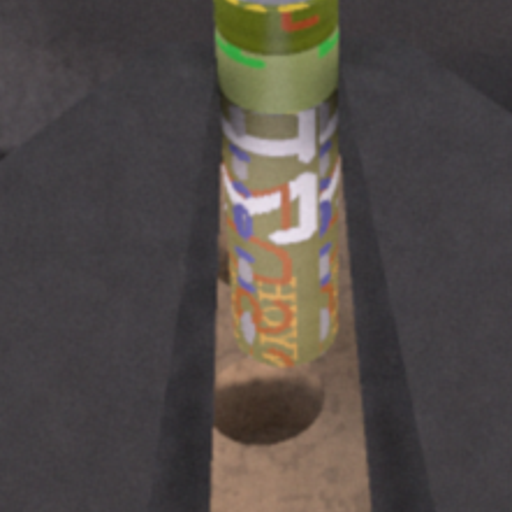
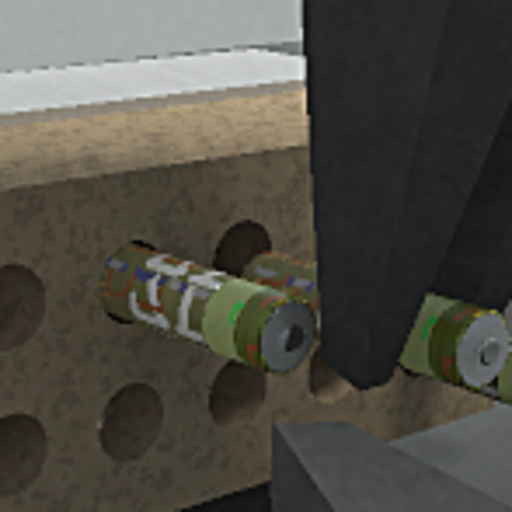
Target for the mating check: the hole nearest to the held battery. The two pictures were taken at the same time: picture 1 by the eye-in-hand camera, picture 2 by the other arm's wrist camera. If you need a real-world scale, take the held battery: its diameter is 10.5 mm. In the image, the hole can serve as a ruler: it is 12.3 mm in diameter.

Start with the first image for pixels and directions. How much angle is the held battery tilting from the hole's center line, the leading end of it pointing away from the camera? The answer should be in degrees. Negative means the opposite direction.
3

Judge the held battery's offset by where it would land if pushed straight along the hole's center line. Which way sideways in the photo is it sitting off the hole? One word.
right

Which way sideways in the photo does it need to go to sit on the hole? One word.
left

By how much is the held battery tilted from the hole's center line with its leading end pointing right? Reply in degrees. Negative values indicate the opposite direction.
-3

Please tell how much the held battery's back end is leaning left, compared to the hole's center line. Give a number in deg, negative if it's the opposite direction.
-3

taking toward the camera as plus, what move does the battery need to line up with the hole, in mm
+1.8 mm
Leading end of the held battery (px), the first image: (285,329)
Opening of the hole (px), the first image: (265,398)
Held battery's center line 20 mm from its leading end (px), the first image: (281,183)
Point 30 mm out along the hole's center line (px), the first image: (238,175)
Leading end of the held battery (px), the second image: (264,286)
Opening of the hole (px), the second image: (242,260)
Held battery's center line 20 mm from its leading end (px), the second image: (356,313)
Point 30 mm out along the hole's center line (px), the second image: (387,305)
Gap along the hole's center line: 7.7 mm
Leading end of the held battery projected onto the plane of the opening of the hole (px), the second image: (229,275)
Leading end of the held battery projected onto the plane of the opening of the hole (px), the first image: (291,381)

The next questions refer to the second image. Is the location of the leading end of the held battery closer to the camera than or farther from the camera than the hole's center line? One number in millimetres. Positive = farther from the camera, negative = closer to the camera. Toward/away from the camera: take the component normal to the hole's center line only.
-1.8

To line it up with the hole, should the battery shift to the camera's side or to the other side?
the other side

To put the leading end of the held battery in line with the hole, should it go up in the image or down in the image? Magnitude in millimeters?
2.8 mm up
